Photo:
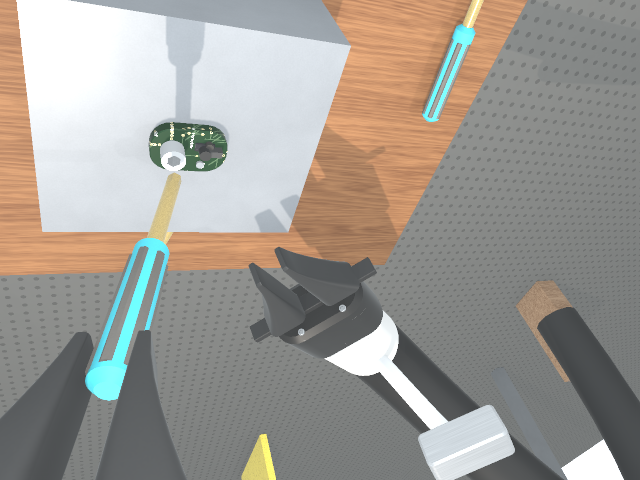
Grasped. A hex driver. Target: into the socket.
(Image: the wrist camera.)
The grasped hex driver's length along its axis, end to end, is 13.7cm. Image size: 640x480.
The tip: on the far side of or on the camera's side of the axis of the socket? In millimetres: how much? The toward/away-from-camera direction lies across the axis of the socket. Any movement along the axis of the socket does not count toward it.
Far side, 3.1 mm
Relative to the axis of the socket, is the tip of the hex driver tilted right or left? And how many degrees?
Right, 11 degrees
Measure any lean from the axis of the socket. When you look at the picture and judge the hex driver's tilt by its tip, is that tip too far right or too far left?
The tip is too far right.
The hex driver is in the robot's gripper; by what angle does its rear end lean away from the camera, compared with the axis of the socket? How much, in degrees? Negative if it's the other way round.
-15
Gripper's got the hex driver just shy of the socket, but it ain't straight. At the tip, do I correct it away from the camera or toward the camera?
Toward
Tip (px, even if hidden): (175, 178)
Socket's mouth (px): (173, 161)
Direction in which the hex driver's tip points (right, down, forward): [-0.10, -0.53, 0.84]
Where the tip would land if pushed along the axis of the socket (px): (173, 166)
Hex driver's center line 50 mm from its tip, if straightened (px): (185, 251)
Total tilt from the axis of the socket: 19 degrees
